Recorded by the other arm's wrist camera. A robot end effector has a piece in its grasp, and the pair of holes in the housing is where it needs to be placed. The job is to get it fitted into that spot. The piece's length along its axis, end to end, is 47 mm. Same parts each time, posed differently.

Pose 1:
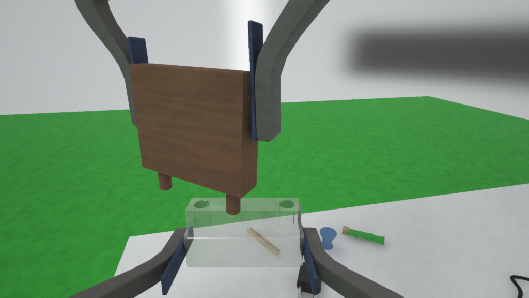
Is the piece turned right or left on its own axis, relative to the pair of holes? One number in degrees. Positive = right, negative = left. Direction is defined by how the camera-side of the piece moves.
-27
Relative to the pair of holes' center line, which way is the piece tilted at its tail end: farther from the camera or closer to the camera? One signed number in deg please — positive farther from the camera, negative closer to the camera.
-3
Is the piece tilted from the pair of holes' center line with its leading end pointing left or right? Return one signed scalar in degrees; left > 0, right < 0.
2
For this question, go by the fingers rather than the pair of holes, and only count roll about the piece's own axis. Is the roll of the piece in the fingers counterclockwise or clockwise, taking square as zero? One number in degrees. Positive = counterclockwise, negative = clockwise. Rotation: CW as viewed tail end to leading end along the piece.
0
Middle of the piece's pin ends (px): x=197, y=199
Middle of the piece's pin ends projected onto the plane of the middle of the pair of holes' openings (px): x=197, y=204
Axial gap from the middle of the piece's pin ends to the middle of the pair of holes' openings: 2 mm

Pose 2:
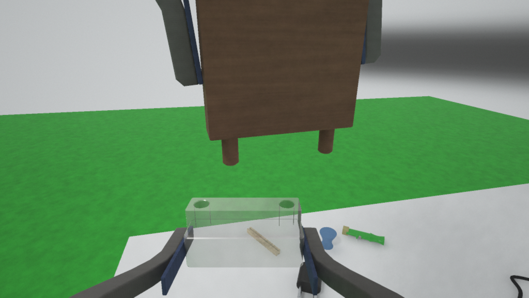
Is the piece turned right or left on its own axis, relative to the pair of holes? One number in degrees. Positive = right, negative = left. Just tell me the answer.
17
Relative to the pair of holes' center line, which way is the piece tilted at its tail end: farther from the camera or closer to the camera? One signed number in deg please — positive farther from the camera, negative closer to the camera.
-4
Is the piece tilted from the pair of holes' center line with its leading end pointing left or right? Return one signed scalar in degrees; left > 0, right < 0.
0
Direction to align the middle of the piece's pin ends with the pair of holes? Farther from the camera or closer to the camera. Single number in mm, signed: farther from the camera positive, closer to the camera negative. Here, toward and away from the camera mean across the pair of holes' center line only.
9
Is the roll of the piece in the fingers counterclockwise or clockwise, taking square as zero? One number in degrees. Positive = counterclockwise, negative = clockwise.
3
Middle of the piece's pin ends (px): x=280, y=157
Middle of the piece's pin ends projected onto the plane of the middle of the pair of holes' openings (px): x=279, y=215
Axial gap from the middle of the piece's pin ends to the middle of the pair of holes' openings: 22 mm

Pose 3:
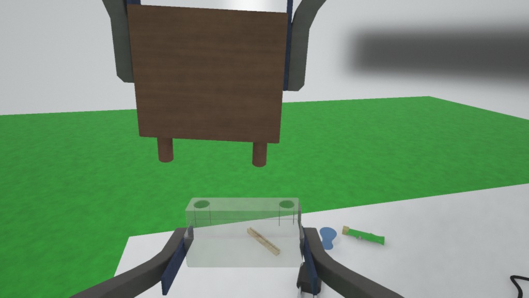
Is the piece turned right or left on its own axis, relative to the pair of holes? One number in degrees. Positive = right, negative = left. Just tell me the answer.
0
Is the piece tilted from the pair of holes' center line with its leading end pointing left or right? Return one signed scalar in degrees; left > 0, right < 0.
3
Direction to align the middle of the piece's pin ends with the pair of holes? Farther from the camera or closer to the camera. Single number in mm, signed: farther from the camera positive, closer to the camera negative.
1
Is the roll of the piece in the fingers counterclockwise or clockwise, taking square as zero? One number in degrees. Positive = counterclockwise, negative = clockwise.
0
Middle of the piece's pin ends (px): x=212, y=163
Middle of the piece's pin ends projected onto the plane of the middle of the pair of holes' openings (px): x=215, y=207
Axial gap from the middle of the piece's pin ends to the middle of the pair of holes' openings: 18 mm

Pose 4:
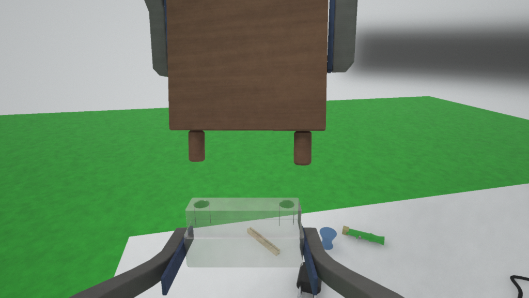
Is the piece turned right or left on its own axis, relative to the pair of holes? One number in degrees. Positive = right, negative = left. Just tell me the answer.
-13
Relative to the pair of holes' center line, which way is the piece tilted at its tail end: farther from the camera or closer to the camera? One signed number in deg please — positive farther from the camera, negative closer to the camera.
13
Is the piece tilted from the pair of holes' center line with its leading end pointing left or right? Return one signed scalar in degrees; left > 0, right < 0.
1
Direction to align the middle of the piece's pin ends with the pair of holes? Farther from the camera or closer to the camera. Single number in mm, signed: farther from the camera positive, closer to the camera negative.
16
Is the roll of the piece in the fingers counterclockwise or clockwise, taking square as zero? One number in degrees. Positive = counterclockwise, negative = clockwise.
0
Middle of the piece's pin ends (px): x=247, y=162
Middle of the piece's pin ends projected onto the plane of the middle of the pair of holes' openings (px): x=248, y=228
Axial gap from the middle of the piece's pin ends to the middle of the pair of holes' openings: 23 mm

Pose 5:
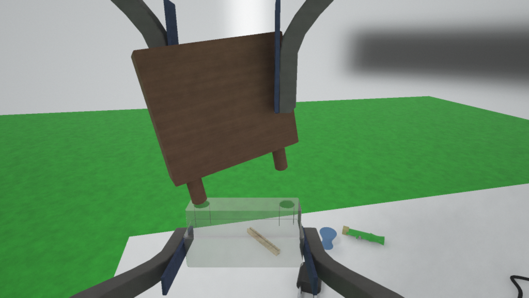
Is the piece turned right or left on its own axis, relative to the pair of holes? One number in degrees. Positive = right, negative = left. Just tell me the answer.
30
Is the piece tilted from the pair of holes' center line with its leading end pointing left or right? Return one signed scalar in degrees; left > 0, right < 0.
-11
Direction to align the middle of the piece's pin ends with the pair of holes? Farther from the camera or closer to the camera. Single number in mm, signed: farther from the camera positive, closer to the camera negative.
4
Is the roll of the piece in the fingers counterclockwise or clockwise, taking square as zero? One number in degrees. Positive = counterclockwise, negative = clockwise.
30
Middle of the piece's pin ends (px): x=243, y=184
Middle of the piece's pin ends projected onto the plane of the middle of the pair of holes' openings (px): x=244, y=209
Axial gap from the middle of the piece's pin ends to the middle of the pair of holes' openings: 10 mm

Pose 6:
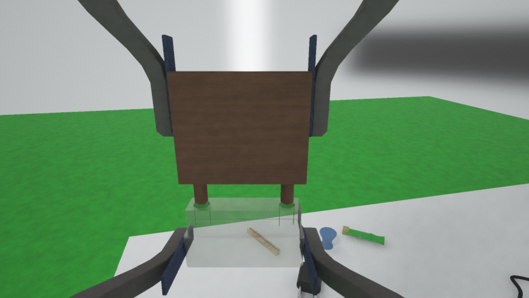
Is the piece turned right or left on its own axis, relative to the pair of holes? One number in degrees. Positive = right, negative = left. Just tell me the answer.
0
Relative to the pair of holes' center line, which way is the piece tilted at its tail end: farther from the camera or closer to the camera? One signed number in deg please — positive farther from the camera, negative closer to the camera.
0
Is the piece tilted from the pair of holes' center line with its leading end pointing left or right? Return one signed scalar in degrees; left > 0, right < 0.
0
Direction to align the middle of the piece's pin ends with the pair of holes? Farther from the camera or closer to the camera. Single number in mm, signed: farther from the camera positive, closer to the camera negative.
0
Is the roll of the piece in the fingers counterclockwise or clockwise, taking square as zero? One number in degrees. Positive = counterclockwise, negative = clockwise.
0
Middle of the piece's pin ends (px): x=244, y=202
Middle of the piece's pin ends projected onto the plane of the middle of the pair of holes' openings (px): x=244, y=203
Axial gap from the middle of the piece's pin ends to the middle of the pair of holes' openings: 1 mm
